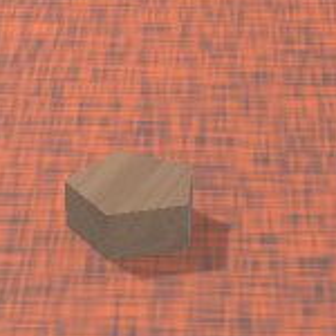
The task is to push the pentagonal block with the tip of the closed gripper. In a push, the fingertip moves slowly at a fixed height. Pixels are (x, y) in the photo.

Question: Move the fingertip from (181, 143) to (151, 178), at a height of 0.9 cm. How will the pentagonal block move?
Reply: It slides along with almost no turn.
